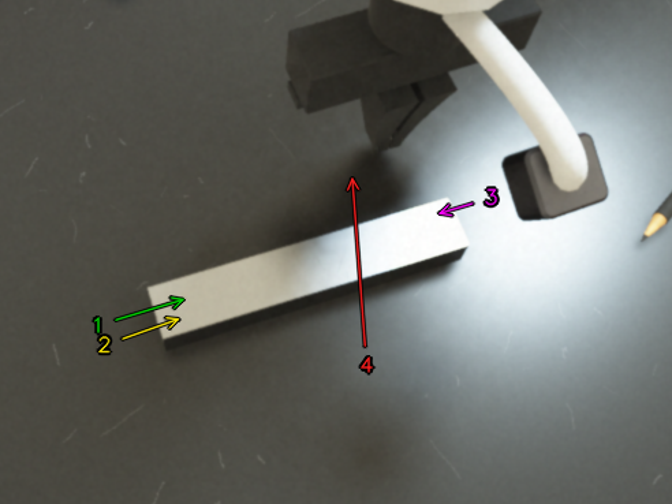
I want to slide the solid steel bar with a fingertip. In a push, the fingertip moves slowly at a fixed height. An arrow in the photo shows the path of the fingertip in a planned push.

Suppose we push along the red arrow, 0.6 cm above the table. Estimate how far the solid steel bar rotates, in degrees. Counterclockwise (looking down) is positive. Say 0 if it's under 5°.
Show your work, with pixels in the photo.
The push goes from (365, 346) to (352, 178).
In the photo, it goes mostly up.
The center of mass is at (309, 273).
The push's line passes right of the center of mass.
Pushing up, right of the center of mass, turns it counterclockwise.
Answer: 40
